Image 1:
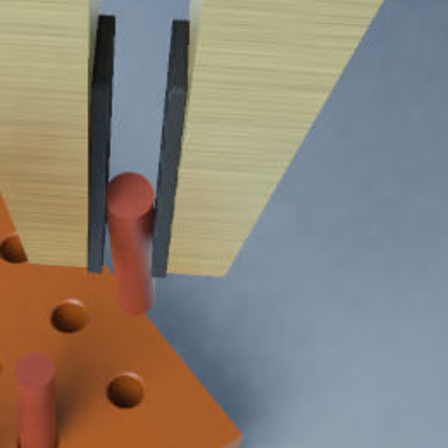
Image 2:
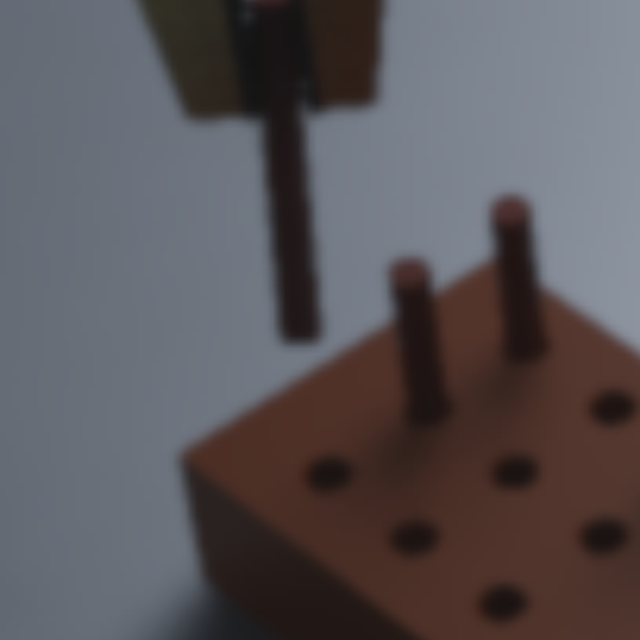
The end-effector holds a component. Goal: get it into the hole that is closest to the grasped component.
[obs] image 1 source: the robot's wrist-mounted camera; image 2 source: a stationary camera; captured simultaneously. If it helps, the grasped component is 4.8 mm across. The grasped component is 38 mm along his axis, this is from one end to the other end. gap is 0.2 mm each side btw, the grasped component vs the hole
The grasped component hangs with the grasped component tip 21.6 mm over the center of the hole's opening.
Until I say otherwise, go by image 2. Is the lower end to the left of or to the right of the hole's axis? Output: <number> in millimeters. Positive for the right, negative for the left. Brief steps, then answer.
Lower end at [300, 337], hole at [327, 473]
Gap along the axis ≈ 21.6 mm
Pushed straight in, it lands at [324, 485]
Its miss has a component of 4.6 px to the left
Scale that way ≈ 9.25 px/mm
Offset = 4.6 / 9.25 = 0.5 mm
Final answer: -0.5

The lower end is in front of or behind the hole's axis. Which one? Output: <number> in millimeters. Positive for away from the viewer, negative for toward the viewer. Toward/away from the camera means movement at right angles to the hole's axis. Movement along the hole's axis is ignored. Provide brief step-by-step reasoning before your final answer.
Image 2: lower end at [300, 337], hole at [327, 473]
Image 1: lower end at [136, 296], hole at [125, 390]
Let g be the gap along the axis, d the offset away from image 2's camera, and s the offset to the right in image 2
s ≈ -0.5 mm
In image 2 it looks 14.7 mm out along the axis: 0.73 g + 0.68 d = 14.7
In image 1 it looks 11.7 mm out along the axis: 0.47 g - 0.88 d - 0.08 s = 11.7
Solving: g = 21.7 mm, d = -1.7 mm
Final answer: -1.7

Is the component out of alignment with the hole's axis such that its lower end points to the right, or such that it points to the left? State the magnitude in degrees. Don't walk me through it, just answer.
Left, 4 degrees

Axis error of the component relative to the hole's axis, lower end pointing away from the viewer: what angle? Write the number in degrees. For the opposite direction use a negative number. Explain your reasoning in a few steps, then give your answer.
If it were straight, the component would be seen about 49° from end-on
It's seen about 66° from end-on
Its top leans 66 - 49 = 17° away from the viewer, so its lower end points toward the viewer
Final answer: -17
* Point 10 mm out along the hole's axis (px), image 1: [128, 354]
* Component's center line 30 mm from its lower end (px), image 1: [130, 221]
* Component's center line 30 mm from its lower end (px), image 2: [277, 69]
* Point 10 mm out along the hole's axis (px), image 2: [316, 406]
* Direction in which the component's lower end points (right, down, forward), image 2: [0.00, 0.87, 0.50]
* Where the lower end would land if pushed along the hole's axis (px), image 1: [129, 379]
